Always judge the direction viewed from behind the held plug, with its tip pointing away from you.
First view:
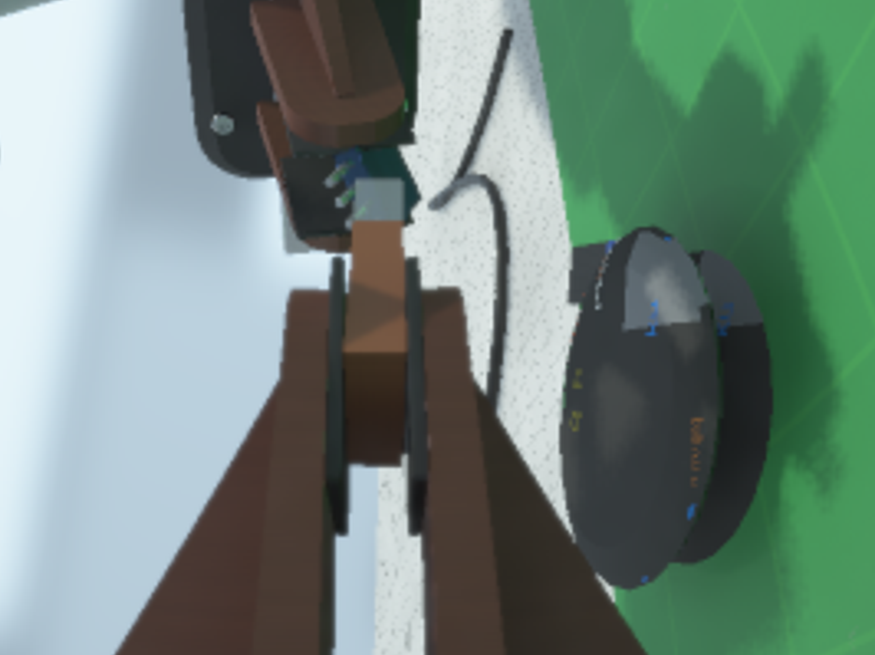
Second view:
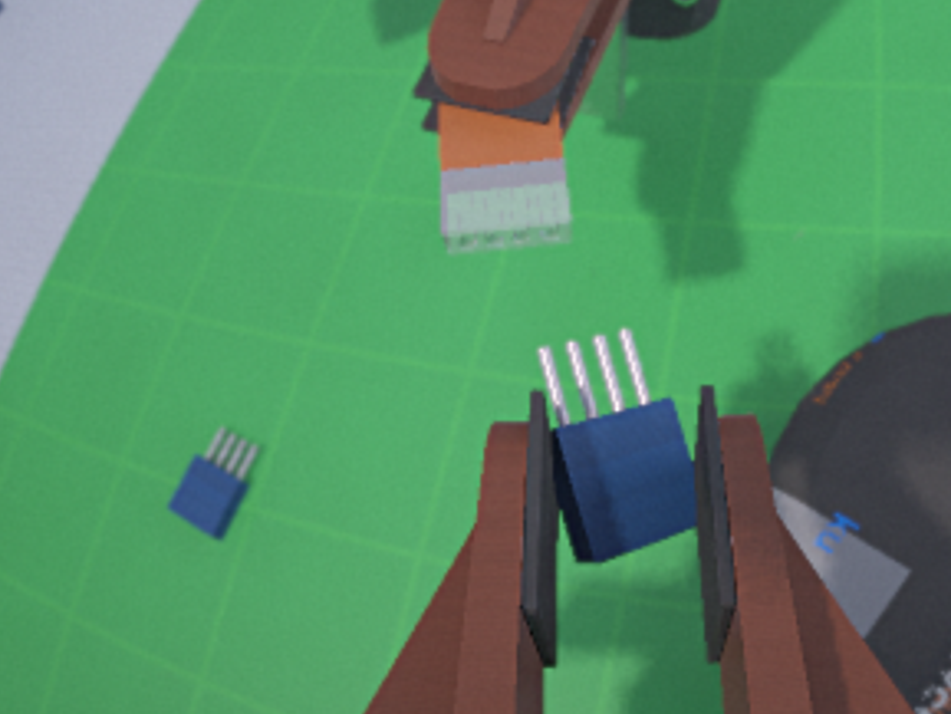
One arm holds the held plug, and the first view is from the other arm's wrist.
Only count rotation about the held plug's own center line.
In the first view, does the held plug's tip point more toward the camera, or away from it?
toward
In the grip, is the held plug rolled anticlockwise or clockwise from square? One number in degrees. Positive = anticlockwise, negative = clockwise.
-31.8
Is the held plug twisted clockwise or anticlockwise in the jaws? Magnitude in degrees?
clockwise, 31.8 degrees
